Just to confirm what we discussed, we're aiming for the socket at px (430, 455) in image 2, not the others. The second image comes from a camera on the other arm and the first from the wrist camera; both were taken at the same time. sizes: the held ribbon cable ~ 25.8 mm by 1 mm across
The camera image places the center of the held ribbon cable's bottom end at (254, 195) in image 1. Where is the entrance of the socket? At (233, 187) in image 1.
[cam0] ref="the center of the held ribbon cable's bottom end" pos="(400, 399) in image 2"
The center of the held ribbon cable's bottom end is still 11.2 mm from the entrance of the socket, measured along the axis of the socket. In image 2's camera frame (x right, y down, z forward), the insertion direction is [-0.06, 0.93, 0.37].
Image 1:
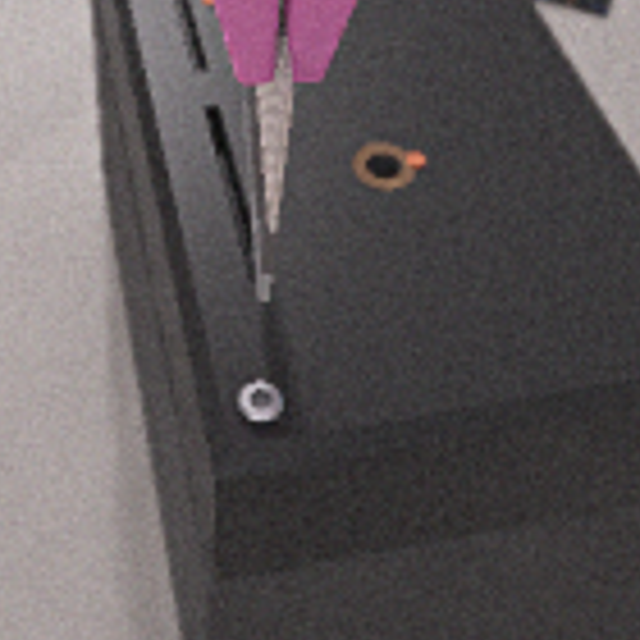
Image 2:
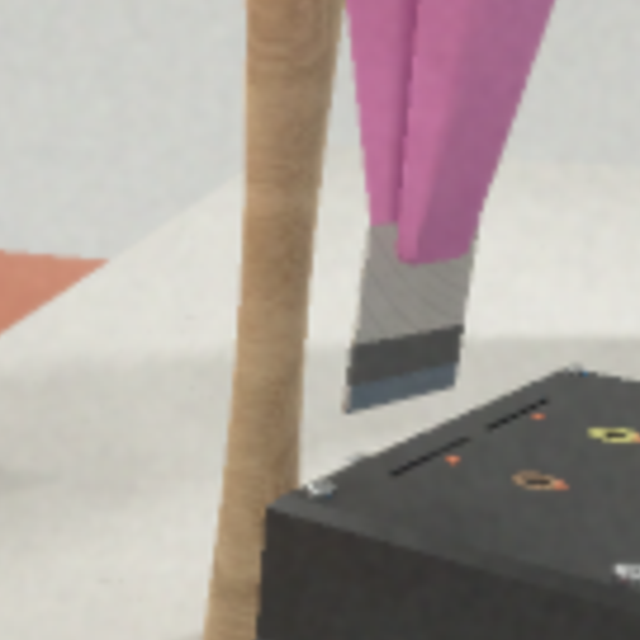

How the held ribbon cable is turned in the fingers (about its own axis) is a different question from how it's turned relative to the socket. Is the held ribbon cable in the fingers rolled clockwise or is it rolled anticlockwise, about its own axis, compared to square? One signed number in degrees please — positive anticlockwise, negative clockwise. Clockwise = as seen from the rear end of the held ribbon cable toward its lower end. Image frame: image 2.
0.0
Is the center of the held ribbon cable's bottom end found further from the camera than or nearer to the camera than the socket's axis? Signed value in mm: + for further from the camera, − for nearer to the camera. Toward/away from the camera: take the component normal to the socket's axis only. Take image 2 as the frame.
-10
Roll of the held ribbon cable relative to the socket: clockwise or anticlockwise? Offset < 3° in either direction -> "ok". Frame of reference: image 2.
clockwise
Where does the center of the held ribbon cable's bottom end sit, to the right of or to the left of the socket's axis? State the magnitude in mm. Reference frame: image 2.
left, 5 mm
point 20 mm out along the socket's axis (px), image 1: (238, 54)
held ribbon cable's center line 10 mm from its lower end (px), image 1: (262, 124)
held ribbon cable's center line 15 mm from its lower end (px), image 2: (415, 299)
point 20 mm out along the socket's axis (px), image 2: (445, 329)
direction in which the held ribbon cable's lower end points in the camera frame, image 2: [-0.09, 0.92, 0.39]
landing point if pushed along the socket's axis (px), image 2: (392, 471)
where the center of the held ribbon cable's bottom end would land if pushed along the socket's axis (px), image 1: (251, 266)
